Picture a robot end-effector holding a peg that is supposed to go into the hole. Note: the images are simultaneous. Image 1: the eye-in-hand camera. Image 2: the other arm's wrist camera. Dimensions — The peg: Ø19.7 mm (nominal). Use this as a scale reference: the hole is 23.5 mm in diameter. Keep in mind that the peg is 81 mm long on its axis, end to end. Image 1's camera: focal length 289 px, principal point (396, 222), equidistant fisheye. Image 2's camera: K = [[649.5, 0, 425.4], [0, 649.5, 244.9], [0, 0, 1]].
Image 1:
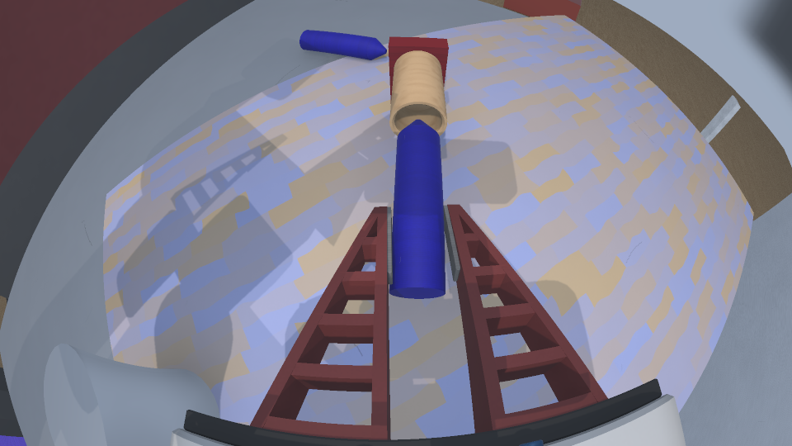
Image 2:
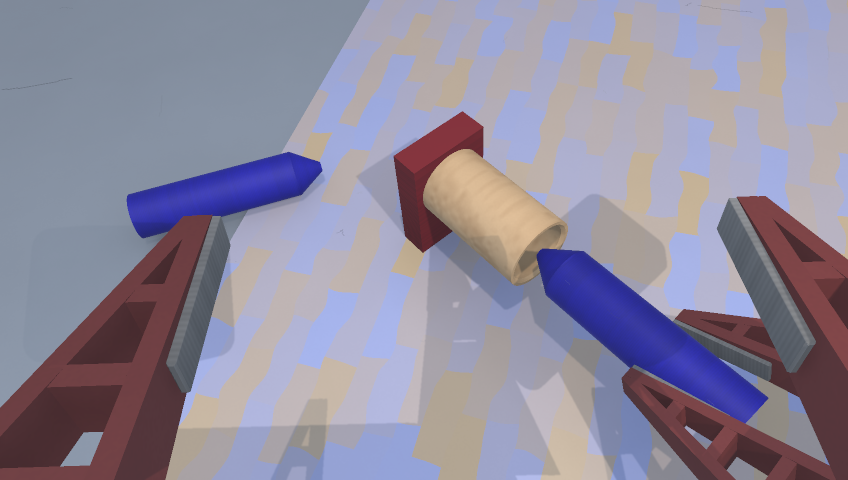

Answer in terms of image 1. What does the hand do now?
It's lined up and straight, so push it straight in.
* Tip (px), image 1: (418, 122)
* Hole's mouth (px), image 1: (418, 123)
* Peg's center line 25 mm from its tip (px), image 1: (418, 162)
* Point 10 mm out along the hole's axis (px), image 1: (418, 138)
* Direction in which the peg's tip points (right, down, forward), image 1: [0.04, -0.90, 0.43]
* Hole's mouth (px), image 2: (539, 254)
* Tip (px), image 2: (540, 252)
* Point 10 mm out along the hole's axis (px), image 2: (561, 272)
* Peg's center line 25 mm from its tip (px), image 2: (595, 298)
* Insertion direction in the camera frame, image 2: [-0.64, -0.60, 0.47]
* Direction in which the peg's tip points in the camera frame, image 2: [-0.64, -0.60, 0.47]
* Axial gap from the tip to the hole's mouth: 0.1 mm
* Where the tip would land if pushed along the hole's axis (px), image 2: (540, 252)
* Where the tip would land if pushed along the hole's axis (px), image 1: (418, 121)
